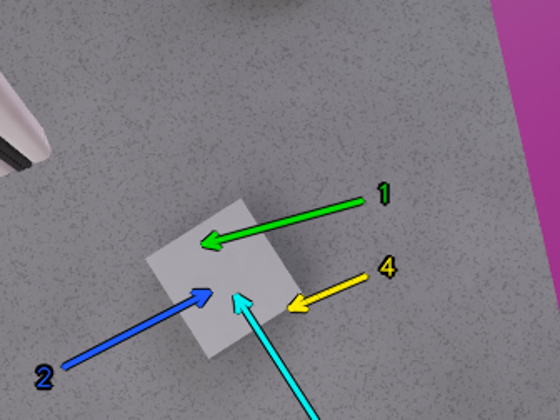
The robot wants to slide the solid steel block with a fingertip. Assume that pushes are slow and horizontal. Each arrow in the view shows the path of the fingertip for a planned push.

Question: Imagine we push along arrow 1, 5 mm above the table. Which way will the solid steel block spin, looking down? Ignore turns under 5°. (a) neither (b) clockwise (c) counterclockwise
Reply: c
